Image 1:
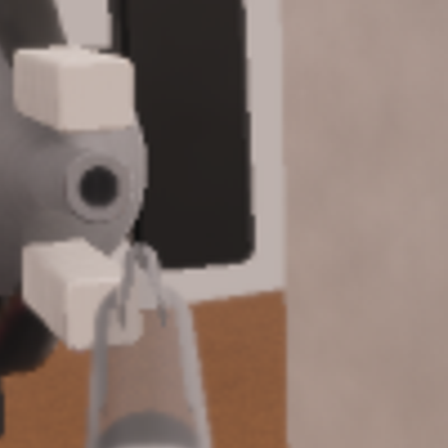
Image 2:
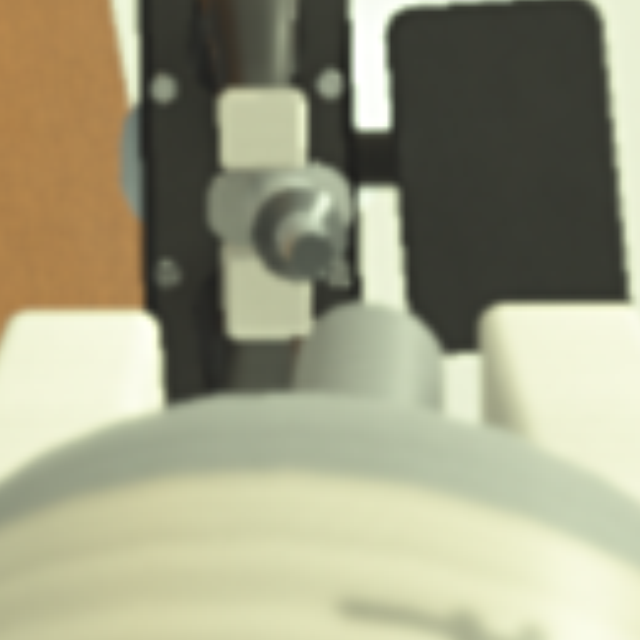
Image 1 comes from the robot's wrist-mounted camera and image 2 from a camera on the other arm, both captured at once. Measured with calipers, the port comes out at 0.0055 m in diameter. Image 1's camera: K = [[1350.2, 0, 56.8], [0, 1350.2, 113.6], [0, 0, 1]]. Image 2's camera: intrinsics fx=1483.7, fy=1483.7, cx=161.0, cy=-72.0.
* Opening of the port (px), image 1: x=99, y=187
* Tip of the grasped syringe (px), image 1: x=140, y=260
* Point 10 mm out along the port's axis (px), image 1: x=122, y=193
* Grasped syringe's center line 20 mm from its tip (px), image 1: x=143, y=322
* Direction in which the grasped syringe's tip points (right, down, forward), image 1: [0.05, -0.18, 0.98]
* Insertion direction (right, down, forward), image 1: [-0.25, -0.02, 0.97]
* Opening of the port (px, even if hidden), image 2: x=371, y=367
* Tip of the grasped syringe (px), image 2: x=312, y=254
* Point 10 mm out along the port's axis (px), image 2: x=376, y=301
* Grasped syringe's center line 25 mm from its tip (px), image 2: x=296, y=231
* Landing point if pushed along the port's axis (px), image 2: x=282, y=410
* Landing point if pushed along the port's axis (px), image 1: x=77, y=235

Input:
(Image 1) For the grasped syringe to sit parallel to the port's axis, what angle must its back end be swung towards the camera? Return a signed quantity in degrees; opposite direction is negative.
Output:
-13.7

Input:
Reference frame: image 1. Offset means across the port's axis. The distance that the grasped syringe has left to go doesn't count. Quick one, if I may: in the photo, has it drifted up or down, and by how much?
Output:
Down, 7 mm

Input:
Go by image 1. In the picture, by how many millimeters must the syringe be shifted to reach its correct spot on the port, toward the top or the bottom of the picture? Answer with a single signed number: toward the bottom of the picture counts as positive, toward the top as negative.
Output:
-7 mm

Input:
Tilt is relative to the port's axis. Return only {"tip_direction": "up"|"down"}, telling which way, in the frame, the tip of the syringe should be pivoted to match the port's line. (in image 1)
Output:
{"tip_direction": "down"}

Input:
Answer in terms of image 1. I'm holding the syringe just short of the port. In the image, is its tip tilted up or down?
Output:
Up

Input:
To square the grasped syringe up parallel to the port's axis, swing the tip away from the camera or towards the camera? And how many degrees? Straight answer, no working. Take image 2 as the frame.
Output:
19.1° away

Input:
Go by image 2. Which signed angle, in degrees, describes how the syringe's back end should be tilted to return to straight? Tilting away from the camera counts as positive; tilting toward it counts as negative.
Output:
-19.1°
